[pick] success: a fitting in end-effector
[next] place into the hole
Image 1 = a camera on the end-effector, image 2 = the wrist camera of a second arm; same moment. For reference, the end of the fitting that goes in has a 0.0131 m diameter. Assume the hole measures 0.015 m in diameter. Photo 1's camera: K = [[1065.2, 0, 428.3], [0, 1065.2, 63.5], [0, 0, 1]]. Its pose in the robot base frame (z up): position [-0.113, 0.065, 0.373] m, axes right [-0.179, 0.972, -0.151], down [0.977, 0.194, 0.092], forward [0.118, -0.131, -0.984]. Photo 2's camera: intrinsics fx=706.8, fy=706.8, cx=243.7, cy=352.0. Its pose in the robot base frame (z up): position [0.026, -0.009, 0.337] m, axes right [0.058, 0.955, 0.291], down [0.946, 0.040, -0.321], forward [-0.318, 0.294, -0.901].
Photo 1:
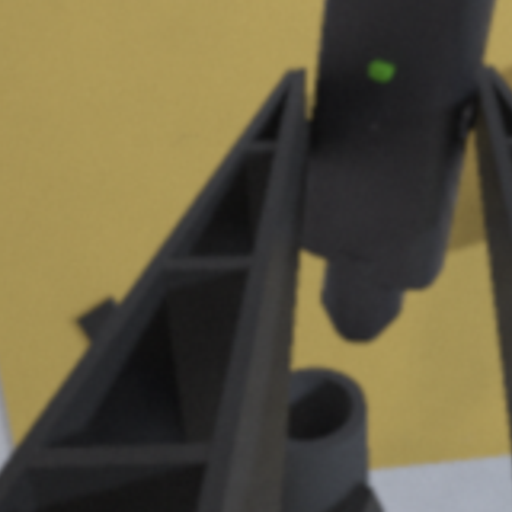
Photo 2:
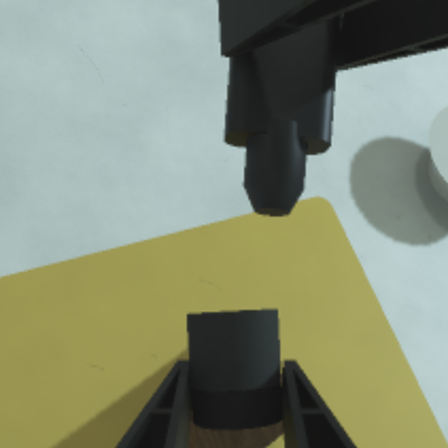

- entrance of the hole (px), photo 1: [309, 407]
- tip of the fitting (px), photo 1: [357, 327]
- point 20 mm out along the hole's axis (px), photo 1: [303, 316]
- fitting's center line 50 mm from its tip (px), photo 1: [402, 46]
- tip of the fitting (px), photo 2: [271, 212]
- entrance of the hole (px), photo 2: [232, 311]
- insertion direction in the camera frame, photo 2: [0.05, 1.00, 0.07]
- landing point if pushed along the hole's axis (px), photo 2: [276, 309]
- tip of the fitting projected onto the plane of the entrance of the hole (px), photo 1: [361, 423]
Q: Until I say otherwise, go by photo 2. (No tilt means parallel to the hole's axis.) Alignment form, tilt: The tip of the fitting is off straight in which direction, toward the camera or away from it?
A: The tip is off straight by 5.1° toward the camera.
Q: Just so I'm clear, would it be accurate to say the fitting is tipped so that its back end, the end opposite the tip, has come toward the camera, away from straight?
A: No
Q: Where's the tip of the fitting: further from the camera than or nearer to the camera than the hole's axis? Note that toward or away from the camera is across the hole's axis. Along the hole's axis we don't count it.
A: further
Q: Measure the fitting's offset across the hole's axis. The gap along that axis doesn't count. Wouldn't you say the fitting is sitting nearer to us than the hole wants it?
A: No
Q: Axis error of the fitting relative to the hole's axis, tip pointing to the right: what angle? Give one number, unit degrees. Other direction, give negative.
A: -7.2
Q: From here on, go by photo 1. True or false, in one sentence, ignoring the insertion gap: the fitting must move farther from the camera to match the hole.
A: True, it must move farther from the camera.
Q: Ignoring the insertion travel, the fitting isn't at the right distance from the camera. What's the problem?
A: It's too close to the camera.
